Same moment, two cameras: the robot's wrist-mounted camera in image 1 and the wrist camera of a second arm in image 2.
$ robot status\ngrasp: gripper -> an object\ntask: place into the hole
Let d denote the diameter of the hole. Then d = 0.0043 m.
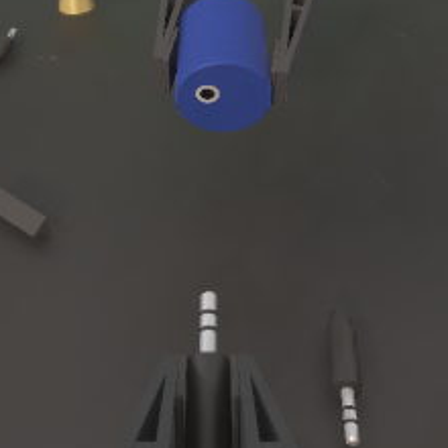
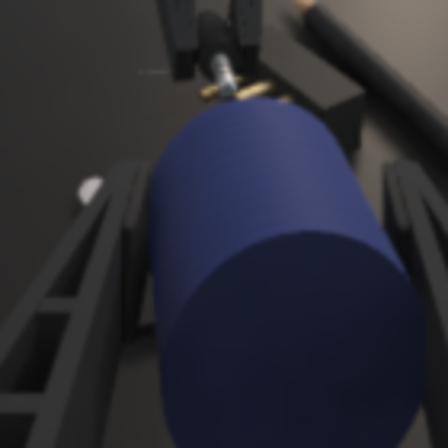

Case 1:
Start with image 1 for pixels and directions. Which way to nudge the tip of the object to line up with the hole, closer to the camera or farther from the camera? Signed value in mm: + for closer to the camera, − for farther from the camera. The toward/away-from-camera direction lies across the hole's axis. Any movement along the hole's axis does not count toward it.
9.7
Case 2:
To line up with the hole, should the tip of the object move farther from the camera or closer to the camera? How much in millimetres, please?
Closer, 9.7 mm
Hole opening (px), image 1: (207, 93)
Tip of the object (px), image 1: (208, 294)
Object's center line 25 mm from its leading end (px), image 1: (207, 421)
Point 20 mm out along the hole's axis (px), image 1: (207, 149)
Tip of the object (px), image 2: (227, 90)
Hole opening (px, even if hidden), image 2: (283, 179)
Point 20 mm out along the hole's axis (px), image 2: (258, 114)
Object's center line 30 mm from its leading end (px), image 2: (210, 34)
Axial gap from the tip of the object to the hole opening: 53.0 mm
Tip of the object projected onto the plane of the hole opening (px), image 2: (279, 253)
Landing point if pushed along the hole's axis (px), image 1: (209, 118)
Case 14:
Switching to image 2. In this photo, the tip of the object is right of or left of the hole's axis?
Left
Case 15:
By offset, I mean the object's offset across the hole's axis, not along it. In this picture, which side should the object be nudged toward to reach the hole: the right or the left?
It should be nudged toward the right.
